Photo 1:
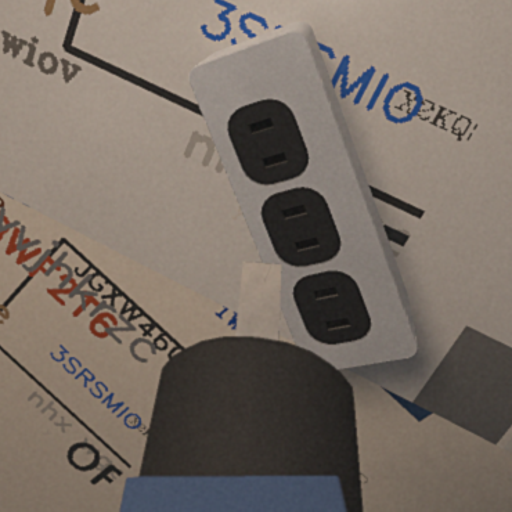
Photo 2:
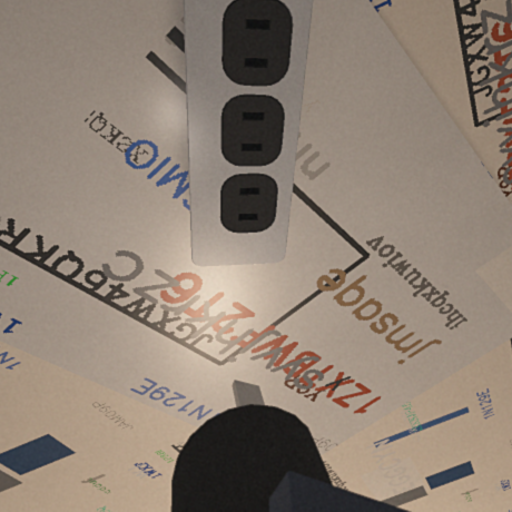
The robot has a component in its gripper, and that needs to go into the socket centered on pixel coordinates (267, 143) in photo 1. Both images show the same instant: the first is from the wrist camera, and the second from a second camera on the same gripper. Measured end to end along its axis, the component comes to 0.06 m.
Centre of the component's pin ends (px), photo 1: [262, 287]
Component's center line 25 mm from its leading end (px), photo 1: [251, 449]
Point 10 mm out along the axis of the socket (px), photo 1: [263, 153]
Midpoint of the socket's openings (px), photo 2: [249, 204]
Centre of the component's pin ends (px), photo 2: [235, 409]
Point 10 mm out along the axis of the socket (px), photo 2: [251, 218]
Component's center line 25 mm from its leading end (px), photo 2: [253, 504]
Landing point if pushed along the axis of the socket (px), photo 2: [220, 205]
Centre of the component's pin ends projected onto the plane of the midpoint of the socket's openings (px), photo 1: [300, 133]
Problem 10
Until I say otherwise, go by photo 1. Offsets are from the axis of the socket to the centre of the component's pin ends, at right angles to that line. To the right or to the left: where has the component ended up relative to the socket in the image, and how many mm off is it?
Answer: To the right, 9 mm
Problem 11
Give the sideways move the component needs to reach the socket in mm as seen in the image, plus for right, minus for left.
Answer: -9 mm
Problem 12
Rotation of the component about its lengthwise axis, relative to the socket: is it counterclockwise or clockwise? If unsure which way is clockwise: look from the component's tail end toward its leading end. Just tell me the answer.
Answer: Clockwise
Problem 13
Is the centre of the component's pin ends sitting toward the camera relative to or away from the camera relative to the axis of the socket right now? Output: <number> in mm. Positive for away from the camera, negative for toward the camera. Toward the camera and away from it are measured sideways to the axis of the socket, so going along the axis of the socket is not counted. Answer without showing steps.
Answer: -7
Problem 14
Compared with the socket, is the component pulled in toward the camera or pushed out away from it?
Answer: Pulled in
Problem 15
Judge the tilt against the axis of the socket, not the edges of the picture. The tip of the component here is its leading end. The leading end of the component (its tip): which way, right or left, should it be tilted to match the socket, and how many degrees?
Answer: Right, 10°
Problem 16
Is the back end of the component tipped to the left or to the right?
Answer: right
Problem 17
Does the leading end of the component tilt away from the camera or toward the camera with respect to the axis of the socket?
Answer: Toward
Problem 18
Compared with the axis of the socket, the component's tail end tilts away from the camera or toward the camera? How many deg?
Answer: Away, 19°
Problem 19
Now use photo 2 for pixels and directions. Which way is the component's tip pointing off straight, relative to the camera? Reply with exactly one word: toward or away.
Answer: away
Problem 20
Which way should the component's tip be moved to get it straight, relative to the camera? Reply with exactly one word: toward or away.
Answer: toward
